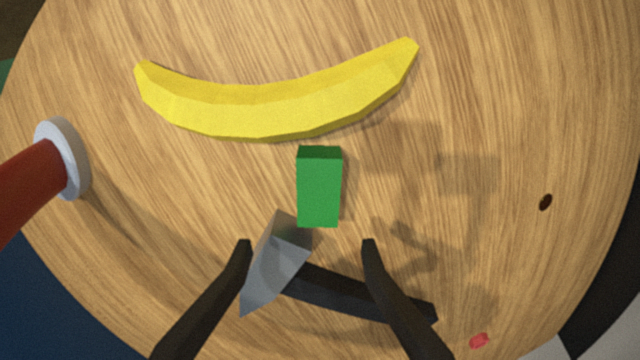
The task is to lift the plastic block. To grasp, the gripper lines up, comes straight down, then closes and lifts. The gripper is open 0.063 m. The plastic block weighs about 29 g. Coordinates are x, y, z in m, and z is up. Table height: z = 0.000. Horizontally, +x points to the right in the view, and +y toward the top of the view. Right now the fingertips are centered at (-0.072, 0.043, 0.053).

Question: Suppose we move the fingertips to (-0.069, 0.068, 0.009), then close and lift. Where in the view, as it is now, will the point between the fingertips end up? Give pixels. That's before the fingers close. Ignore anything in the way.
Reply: (312, 173)

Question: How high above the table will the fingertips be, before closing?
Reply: 0.009 m

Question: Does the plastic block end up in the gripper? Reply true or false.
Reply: true

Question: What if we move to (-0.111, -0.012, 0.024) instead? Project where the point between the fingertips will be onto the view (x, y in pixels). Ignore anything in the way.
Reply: (262, 272)
